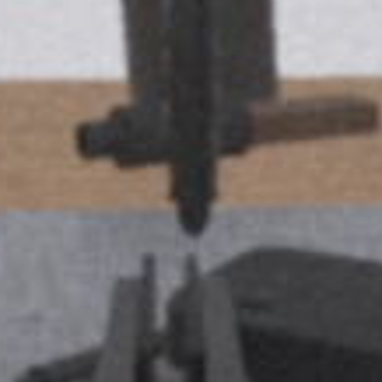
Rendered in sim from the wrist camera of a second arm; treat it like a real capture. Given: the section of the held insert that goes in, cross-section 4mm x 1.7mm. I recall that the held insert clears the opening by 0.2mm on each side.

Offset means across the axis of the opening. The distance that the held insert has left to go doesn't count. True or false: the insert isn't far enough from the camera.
False
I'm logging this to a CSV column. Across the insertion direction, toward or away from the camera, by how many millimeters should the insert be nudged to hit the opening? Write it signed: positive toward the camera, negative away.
3.5
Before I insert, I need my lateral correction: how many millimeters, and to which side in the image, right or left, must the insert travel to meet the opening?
7.6 mm, right
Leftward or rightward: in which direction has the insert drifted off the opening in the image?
Leftward
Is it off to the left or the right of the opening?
left
